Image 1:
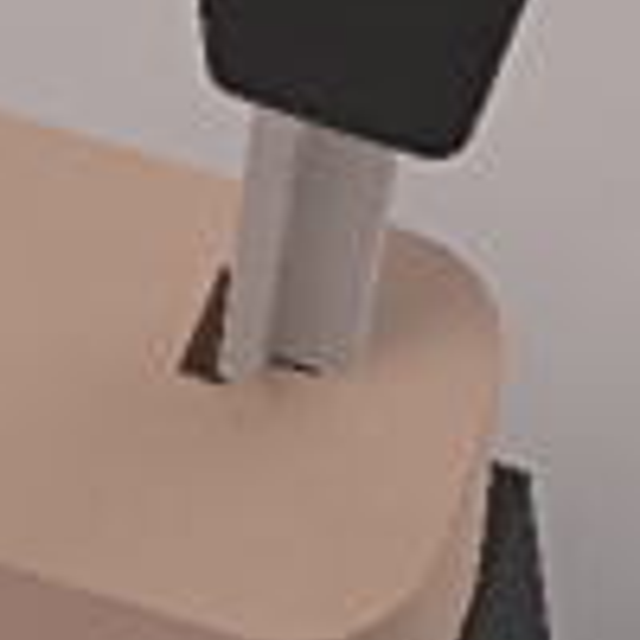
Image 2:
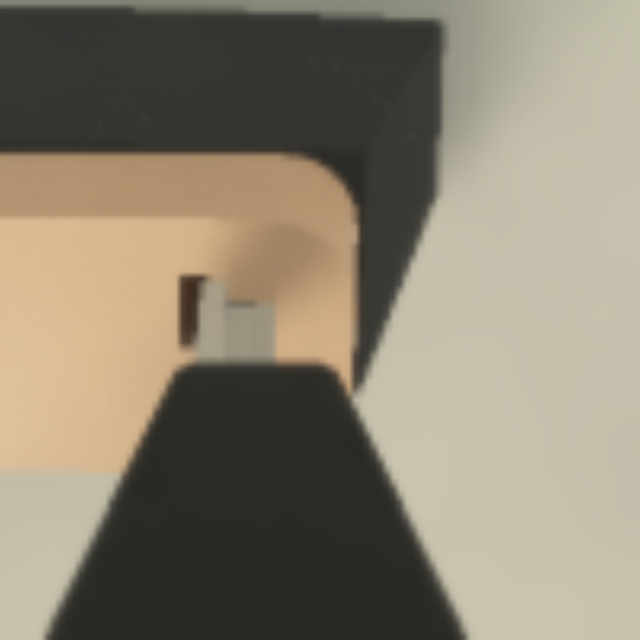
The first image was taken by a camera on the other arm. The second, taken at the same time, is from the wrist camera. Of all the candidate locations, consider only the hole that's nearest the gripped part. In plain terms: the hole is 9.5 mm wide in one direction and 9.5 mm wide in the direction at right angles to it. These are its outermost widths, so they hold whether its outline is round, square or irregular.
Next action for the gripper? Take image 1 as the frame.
Tilt the gripped part's back end 4° left, pivoting on its leading end. Shift the gripped part 2.5 mm left and 0.8 mm to the far side. Then slide it straight in.
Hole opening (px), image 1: [262, 337]
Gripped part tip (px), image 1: [297, 344]
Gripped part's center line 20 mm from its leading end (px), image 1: [323, 188]
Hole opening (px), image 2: [217, 312]
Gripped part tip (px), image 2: [238, 315]
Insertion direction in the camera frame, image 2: [0.07, -0.48, 0.88]
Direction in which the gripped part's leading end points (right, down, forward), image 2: [0.00, -0.48, 0.88]
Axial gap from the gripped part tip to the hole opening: 0.5 mm
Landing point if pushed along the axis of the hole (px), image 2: [238, 313]
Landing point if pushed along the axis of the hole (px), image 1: [297, 347]
